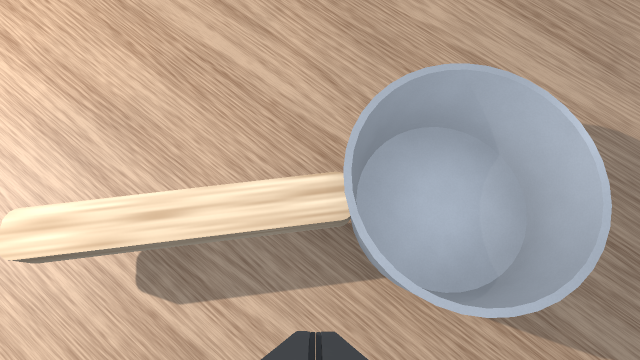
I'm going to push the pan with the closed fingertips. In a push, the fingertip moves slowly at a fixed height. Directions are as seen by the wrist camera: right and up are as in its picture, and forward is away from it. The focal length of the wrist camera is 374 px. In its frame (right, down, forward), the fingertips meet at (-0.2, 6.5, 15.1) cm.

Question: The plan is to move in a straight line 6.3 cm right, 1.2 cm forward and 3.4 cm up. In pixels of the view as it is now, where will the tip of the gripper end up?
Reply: (461, 251)

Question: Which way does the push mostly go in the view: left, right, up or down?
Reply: right

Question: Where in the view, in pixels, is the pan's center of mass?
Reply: (426, 198)

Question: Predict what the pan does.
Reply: It slides, and turns counterclockwise by about 30° (seen from above).

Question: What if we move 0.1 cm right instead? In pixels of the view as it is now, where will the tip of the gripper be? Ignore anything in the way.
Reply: (318, 340)

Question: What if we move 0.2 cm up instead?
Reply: (315, 336)
